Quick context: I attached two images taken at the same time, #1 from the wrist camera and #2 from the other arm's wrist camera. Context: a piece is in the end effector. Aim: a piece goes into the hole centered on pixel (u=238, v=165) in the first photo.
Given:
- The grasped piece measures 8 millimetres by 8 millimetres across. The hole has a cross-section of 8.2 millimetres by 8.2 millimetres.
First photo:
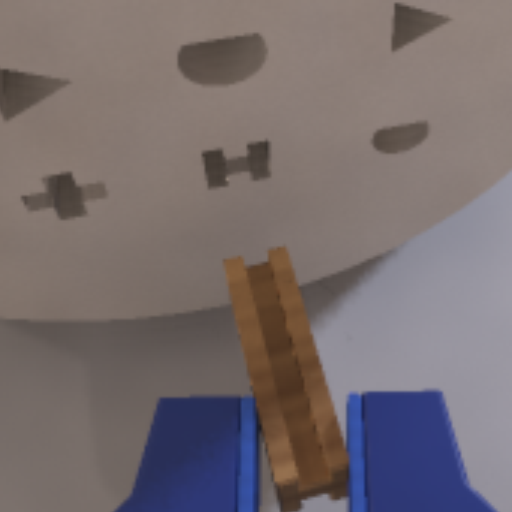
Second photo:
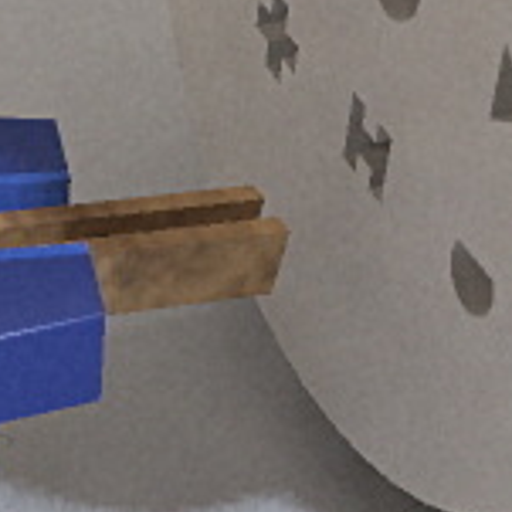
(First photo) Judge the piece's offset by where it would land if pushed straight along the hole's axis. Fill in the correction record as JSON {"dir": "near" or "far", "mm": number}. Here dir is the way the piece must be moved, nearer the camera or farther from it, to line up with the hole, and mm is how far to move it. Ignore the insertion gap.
{"dir": "near", "mm": 9}
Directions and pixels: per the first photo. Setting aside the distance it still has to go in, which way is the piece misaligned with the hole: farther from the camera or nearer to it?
Farther
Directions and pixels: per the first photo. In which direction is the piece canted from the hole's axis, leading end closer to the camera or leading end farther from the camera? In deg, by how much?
farther, 8.5°
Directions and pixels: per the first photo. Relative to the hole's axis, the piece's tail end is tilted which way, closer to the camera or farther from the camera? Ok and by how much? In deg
closer, 8.5°
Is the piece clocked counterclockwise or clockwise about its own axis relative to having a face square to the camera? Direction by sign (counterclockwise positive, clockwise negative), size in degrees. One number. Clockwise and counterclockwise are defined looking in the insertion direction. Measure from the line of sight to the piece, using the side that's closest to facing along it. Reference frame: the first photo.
-3.6
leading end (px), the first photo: (257, 270)
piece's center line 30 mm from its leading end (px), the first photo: (314, 487)
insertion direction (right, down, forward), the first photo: [-0.24, -0.81, 0.53]
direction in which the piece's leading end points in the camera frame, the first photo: [-0.28, -0.71, 0.64]
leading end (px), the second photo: (265, 238)
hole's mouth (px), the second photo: (366, 148)
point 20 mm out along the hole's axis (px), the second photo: (183, 187)
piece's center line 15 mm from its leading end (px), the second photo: (133, 254)
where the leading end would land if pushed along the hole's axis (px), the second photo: (355, 218)
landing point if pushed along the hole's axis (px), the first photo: (243, 203)
